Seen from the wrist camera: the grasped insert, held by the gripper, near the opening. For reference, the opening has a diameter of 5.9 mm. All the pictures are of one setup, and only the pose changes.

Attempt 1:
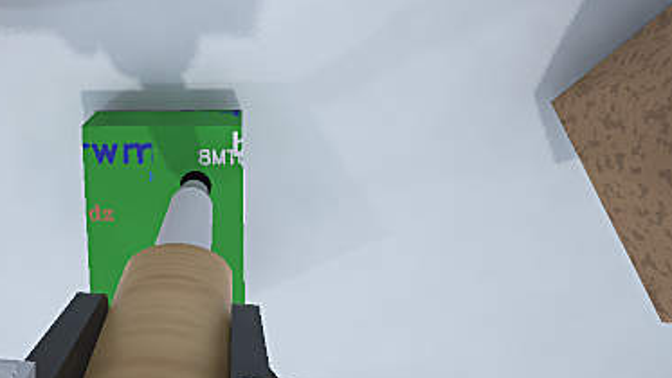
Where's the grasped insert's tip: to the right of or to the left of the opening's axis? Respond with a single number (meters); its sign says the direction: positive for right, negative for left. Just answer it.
0.0000
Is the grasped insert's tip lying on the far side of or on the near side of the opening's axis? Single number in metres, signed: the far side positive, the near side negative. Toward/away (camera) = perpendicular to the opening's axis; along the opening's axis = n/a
0.0000
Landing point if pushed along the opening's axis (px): (195, 186)

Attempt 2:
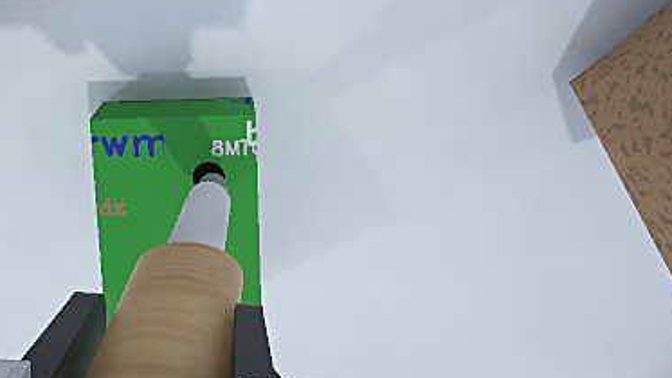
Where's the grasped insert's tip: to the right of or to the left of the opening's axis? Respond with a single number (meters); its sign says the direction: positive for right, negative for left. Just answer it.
0.0010
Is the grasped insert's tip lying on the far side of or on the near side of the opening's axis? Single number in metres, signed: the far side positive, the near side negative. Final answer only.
0.0010
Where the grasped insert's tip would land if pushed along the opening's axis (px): (213, 183)

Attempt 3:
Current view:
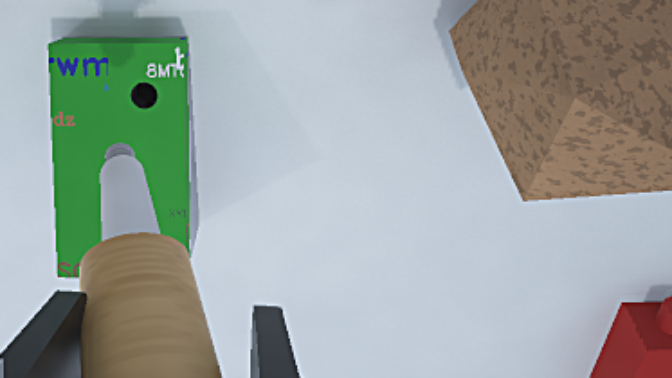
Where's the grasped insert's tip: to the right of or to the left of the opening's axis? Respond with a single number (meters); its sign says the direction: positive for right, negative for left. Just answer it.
-0.0006
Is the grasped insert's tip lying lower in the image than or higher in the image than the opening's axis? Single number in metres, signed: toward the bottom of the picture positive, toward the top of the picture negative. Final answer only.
0.0053
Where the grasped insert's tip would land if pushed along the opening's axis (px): (141, 119)

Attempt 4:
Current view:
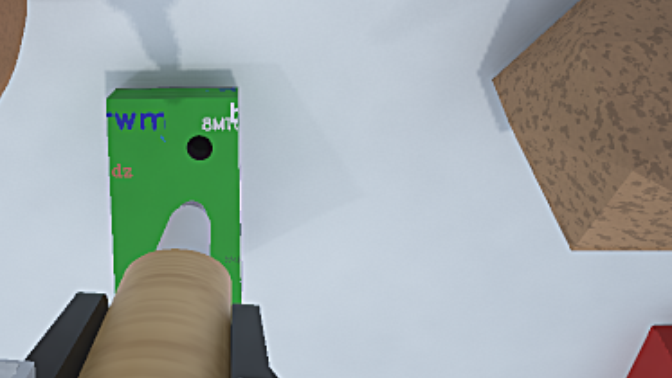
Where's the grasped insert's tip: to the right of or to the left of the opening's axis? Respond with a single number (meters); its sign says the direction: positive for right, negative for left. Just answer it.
0.0012
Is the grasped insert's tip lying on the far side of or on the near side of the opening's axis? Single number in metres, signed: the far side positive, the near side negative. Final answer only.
0.0034
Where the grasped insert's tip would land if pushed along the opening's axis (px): (201, 163)

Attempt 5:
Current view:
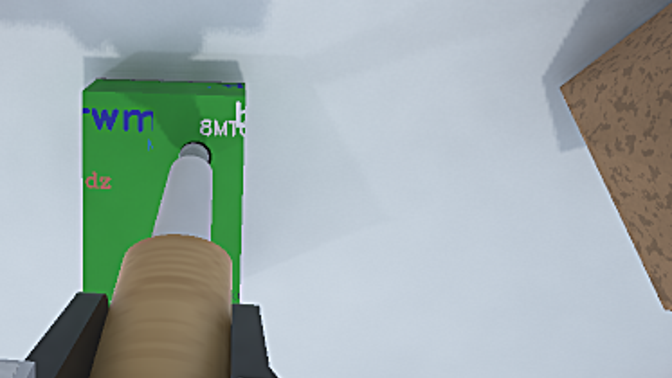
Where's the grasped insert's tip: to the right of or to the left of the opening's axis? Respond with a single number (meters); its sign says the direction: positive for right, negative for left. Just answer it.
-0.0003
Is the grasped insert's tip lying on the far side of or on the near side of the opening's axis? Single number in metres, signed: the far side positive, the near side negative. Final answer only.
-0.0012
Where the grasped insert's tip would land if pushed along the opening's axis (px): (195, 149)

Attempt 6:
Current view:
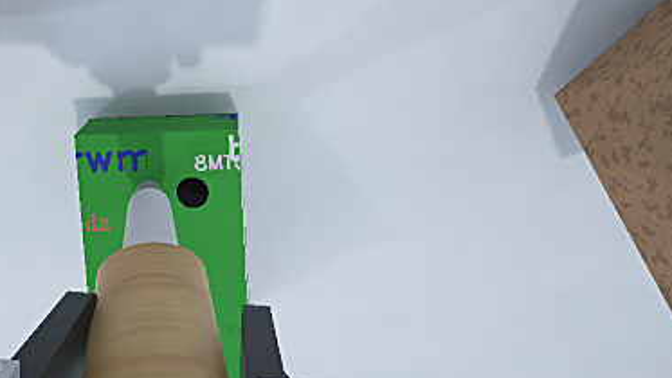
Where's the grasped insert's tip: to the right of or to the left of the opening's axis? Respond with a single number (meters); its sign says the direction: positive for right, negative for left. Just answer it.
-0.0076
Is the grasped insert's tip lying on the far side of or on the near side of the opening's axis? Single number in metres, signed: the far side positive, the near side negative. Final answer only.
0.0022
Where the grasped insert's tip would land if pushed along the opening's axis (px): (149, 191)

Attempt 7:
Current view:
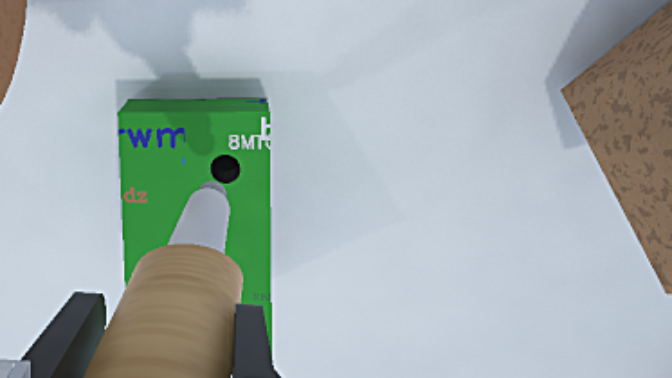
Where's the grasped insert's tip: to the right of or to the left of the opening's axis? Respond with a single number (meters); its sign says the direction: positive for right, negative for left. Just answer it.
-0.0019
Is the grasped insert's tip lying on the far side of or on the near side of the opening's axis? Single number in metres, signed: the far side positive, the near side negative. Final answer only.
0.0011
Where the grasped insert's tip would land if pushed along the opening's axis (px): (215, 173)

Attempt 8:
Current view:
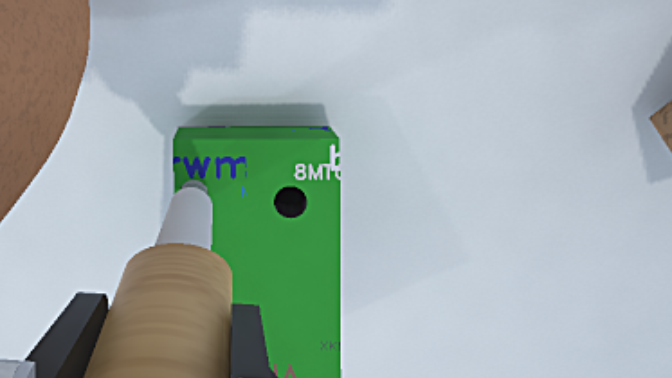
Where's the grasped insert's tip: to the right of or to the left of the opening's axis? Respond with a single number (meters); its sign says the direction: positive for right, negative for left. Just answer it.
-0.0171
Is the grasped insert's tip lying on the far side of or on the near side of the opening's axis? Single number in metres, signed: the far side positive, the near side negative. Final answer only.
-0.0025
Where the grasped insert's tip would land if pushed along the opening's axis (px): (194, 190)
